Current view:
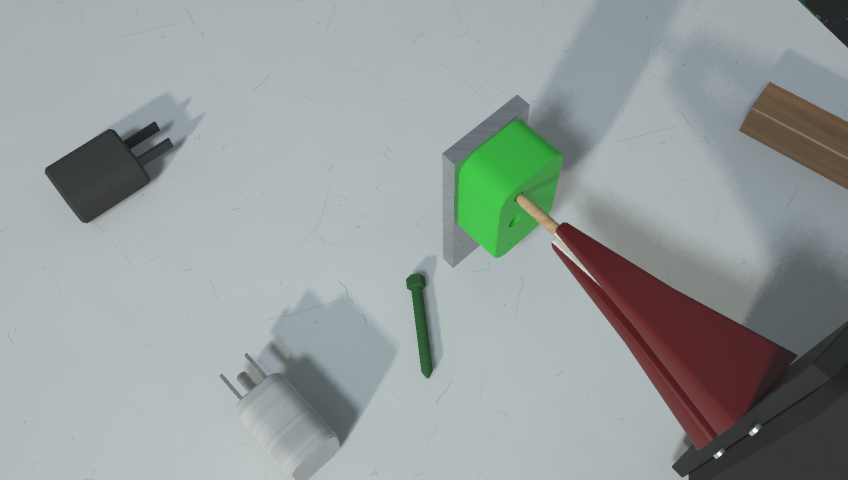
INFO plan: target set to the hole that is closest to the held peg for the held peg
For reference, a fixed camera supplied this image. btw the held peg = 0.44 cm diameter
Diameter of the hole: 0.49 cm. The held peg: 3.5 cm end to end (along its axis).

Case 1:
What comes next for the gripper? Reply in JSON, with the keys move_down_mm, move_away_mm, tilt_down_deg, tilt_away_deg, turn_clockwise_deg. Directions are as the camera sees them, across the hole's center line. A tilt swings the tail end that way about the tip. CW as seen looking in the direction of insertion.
{"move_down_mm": 0.0, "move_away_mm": 0.0, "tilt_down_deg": 0, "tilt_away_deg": 0, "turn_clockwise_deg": 0}
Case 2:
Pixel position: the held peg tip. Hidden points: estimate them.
(519, 196)
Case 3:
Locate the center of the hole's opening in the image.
(518, 196)
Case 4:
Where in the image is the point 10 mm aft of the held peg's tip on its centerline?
(538, 214)
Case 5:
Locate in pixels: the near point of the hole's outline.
(517, 195)
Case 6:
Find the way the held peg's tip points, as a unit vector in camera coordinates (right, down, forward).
[-0.67, -0.65, 0.35]
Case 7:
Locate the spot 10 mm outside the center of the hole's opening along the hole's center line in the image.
(538, 213)
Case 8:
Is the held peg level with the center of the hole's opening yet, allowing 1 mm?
Yes
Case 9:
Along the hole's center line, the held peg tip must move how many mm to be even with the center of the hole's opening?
0.2 mm
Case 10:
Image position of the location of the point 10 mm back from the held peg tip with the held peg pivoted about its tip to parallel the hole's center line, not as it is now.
(538, 214)
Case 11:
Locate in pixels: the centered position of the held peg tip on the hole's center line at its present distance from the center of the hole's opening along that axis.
(519, 196)
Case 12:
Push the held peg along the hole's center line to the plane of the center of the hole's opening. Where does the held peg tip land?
(518, 196)
